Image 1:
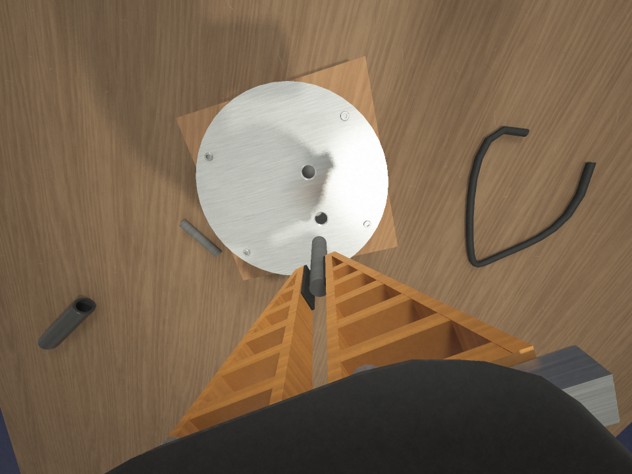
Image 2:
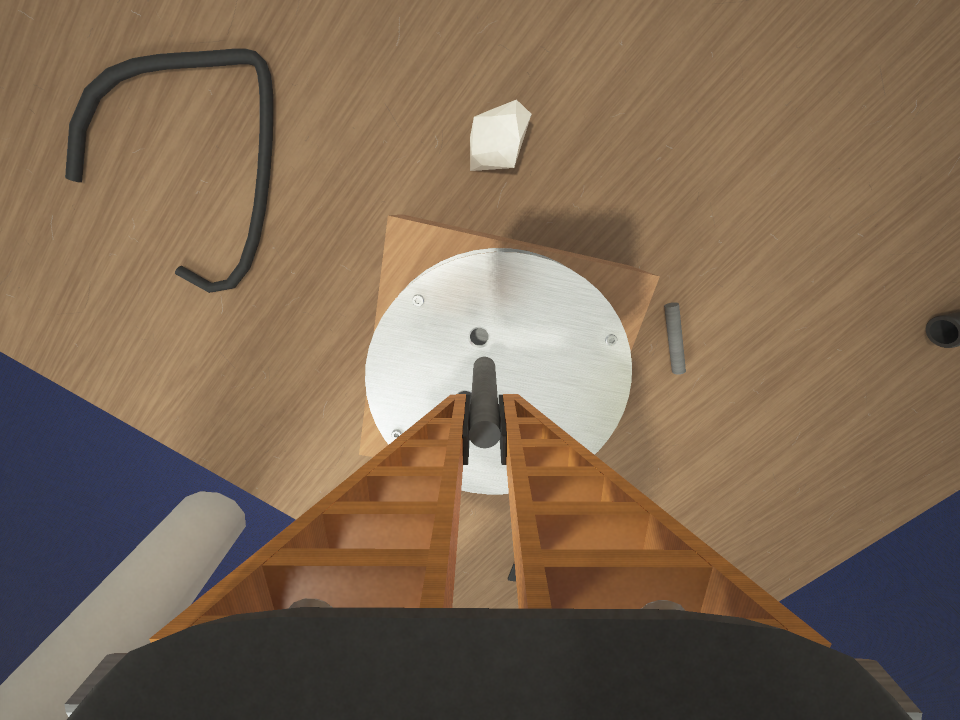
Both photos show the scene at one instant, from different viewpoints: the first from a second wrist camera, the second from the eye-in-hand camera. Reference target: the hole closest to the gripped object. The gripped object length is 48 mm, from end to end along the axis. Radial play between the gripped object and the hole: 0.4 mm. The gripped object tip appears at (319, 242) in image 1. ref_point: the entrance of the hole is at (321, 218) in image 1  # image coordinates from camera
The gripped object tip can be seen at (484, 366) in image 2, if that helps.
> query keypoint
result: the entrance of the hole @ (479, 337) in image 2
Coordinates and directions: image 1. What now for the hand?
Tilt the gripped object's rear end 2 deg to the left, pivoting on its tip. Shift the gripped object 2.1 mm nearer to the camera. Then slide it straight in.
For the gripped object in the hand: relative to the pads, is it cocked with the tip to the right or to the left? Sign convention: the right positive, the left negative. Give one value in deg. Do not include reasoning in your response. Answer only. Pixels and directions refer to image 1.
0
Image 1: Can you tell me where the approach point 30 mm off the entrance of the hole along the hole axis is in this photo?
(319, 232)
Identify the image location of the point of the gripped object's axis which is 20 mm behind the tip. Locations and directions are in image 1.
(319, 257)
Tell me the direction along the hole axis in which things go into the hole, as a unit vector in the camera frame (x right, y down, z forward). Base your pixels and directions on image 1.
[0.05, -0.35, 0.94]
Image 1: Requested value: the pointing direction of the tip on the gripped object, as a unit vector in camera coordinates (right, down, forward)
[0.01, -0.35, 0.94]
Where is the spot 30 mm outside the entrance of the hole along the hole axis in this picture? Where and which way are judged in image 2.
(480, 360)
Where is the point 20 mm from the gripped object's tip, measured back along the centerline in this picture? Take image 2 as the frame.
(484, 389)
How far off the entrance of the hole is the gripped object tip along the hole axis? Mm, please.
41.1 mm
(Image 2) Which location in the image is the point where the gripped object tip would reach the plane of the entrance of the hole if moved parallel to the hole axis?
(481, 333)
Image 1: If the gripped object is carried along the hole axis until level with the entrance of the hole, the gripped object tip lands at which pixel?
(321, 221)
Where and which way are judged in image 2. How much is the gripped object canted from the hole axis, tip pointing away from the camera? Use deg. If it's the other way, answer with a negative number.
1
